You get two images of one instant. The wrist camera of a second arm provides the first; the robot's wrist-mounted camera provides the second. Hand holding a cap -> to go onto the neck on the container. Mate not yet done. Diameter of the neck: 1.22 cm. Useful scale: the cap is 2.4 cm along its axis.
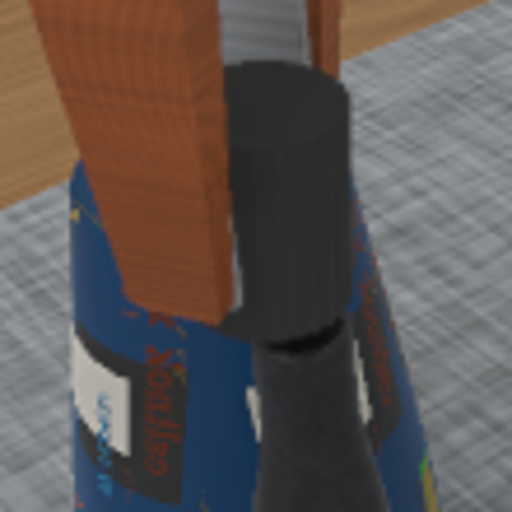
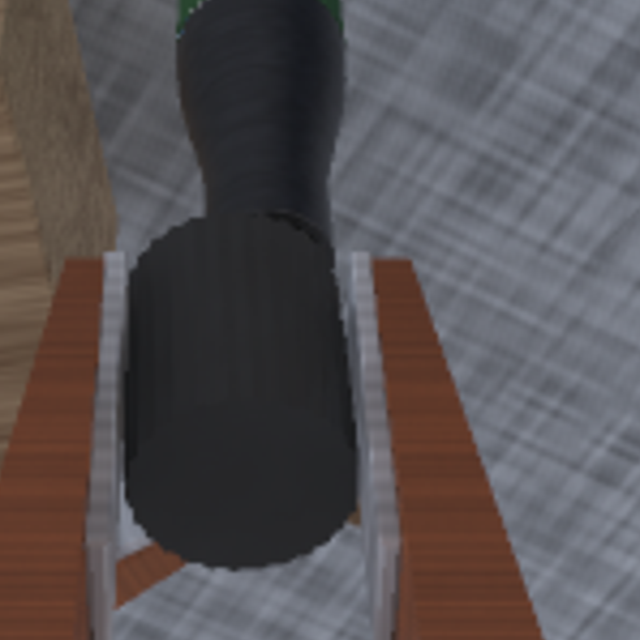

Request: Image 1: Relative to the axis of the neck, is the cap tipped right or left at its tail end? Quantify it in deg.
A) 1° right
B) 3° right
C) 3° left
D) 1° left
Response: B
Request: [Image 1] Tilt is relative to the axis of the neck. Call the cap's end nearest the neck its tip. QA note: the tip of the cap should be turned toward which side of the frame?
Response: Right
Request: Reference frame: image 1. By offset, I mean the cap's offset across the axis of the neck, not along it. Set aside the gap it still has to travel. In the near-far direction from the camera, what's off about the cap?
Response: It's too near the camera.
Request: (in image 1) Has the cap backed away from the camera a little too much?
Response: No
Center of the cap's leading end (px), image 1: [268, 290]
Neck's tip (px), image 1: [300, 325]
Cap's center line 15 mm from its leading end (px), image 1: [262, 177]
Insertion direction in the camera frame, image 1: [0.08, 0.77, 0.64]
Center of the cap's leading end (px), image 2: [231, 296]
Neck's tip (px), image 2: [269, 263]
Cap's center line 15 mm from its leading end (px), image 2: [238, 408]
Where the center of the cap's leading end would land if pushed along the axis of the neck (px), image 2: [231, 249]
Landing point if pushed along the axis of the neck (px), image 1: [274, 341]
